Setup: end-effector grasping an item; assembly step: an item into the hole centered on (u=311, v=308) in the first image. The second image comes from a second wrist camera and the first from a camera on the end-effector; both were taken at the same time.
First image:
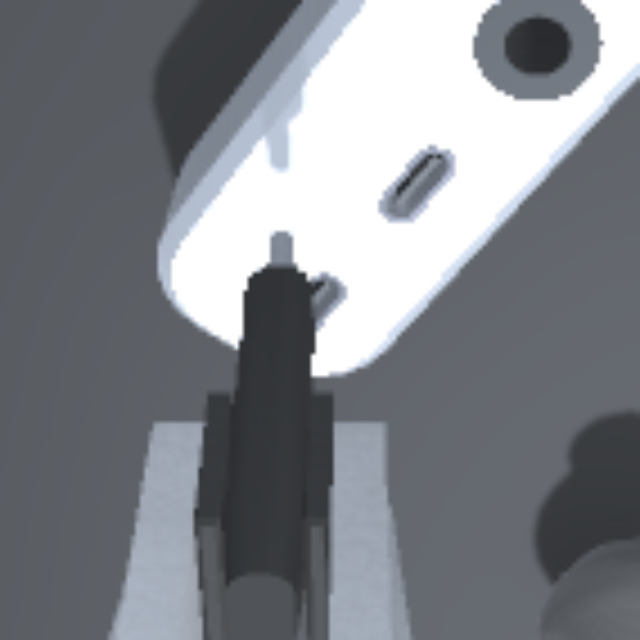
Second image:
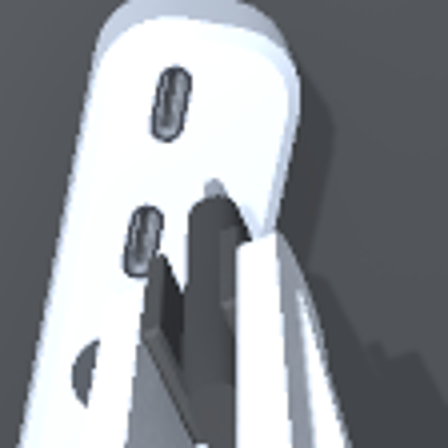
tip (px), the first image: (283, 265)
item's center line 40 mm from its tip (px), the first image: (263, 579)
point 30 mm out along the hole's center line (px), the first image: (273, 520)
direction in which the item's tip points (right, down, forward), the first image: [0.00, -0.61, 0.79]
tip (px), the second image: (223, 207)
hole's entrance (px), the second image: (170, 104)
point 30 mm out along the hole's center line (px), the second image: (183, 201)
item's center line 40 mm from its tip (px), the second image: (224, 401)
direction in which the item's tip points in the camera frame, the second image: [0.00, -0.22, 0.97]
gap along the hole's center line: 8.6 mm
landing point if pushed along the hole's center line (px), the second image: (217, 179)
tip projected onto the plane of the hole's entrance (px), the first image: (294, 212)
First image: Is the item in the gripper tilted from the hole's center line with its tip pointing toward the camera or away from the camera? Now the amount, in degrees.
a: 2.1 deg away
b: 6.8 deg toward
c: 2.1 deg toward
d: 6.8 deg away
a
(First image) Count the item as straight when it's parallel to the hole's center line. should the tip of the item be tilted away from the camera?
no
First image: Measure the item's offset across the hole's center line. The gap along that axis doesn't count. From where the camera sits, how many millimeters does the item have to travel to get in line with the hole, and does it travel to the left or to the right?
3.5 mm, to the right
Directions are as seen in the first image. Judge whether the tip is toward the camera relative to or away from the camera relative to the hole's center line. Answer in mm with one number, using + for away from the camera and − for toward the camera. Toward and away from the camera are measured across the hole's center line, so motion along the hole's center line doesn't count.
-11.3
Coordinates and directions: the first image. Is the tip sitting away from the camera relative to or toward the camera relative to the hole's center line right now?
toward
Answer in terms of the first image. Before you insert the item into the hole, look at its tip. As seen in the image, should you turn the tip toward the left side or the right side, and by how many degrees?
The right side, 4.8 degrees
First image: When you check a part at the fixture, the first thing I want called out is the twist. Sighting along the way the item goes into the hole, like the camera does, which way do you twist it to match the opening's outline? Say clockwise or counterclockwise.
clockwise
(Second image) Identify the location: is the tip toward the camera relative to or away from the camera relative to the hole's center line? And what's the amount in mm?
away, 11.0 mm
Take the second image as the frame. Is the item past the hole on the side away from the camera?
Yes
